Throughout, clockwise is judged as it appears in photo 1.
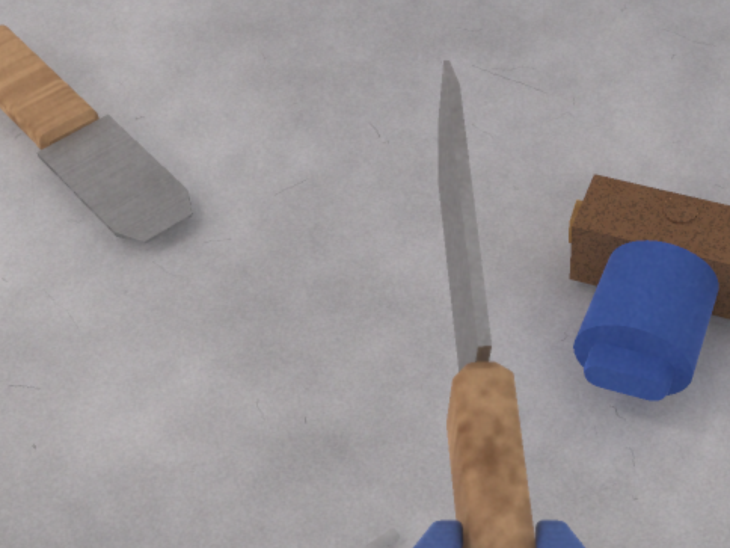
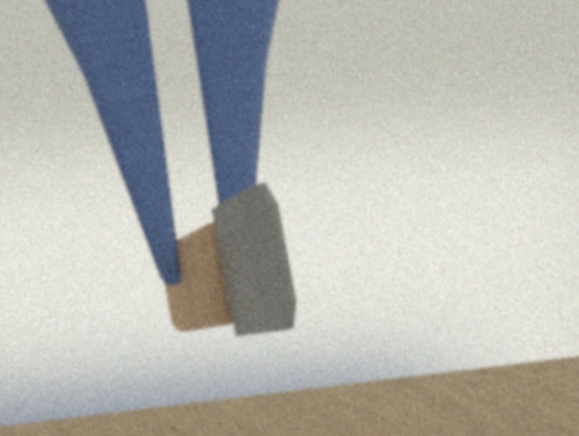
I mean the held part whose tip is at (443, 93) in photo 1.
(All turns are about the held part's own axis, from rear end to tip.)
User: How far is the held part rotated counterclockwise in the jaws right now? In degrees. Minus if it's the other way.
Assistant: -6

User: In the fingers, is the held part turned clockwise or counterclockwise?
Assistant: Clockwise
